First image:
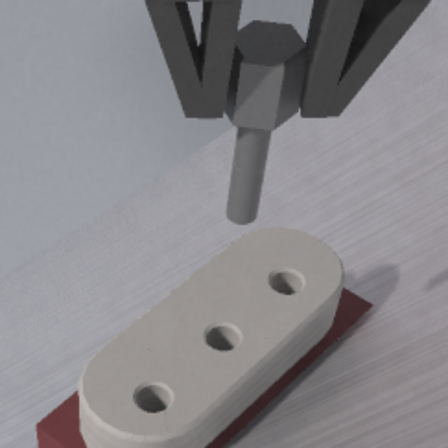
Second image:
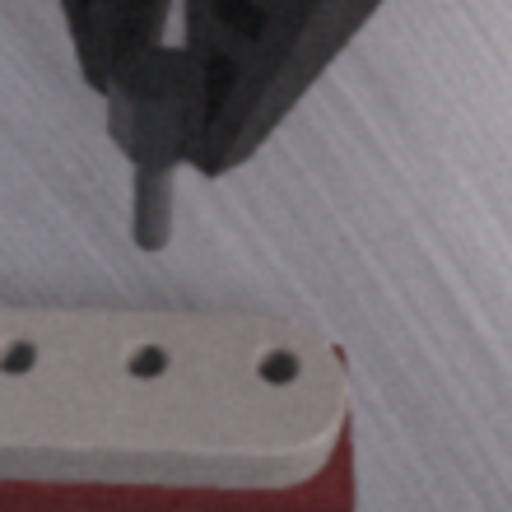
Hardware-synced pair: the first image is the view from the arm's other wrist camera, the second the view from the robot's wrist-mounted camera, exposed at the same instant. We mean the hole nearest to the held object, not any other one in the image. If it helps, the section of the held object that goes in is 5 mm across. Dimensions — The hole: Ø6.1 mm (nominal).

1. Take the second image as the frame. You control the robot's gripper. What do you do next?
It's lined up and straight, so slide it straight in.
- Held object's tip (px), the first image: (240, 217)
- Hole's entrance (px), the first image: (223, 336)
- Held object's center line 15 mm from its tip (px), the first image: (253, 135)
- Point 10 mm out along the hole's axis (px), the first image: (229, 297)
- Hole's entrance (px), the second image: (145, 358)
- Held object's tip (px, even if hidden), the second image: (151, 239)
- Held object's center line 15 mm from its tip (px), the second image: (155, 160)
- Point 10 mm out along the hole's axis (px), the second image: (147, 319)
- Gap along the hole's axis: 0.0278 m
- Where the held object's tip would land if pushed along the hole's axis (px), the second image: (146, 359)
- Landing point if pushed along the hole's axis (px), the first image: (222, 336)
